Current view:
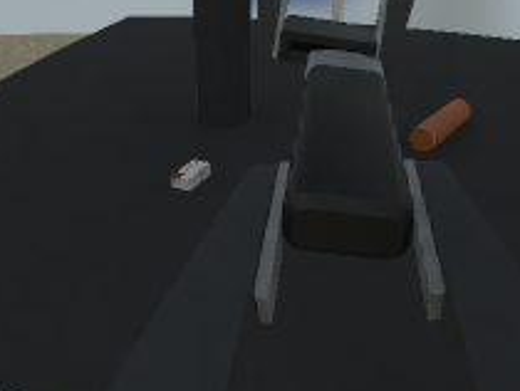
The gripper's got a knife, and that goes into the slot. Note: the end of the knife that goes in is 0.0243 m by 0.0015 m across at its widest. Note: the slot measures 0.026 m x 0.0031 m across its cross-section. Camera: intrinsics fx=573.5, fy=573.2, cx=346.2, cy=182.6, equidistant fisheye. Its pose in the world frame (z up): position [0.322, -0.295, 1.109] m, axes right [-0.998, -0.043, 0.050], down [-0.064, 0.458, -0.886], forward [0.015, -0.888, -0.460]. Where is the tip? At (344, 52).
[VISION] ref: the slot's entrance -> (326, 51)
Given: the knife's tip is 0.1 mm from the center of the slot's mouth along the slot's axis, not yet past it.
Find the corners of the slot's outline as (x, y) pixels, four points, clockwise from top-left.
(291, 42), (364, 53), (362, 61), (289, 50)

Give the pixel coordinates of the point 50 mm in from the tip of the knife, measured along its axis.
(345, 102)

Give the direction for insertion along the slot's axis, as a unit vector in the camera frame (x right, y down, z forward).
[-0.01, -0.48, 0.88]

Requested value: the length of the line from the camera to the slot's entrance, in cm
20.3 cm

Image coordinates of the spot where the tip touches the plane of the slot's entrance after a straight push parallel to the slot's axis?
(344, 51)

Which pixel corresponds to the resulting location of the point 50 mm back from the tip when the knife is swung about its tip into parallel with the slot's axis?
(345, 102)

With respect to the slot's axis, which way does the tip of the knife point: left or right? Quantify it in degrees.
0°

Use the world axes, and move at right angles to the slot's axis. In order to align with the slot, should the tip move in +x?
yes

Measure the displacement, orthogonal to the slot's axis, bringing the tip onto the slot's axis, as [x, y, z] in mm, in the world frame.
[6.3, 0.3, -0.3]

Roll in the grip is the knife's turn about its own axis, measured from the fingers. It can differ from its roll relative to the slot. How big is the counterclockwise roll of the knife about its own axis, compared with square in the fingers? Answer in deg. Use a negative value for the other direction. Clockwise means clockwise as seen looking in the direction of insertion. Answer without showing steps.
-9

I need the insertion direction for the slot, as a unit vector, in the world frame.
[0.05, -1.00, 0.02]

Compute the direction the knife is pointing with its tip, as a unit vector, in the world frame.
[0.05, -1.00, 0.02]
